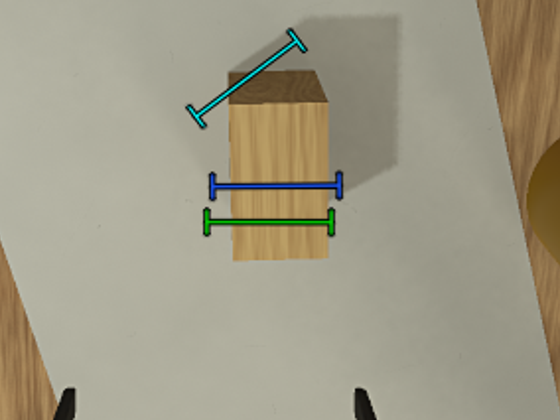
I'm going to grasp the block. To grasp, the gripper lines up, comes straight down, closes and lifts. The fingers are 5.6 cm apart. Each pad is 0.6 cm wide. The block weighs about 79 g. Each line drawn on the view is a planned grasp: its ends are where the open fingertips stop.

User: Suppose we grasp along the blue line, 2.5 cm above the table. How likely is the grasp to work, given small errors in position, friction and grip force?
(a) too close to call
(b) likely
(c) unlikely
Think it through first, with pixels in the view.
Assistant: Open fingertips: [212, 186] and [339, 185]
Way in: clear.
The fingers overlap it by 2.3 cm from their tips.
Width at the pads: 3.9 cm
Once gripped, the pads press on it head-on.
Weight: about 79 g
Center of mass: [275, 161], 1.1 cm horizontally from the middle of where it's gripped
The pads can hold that.
Answer: b
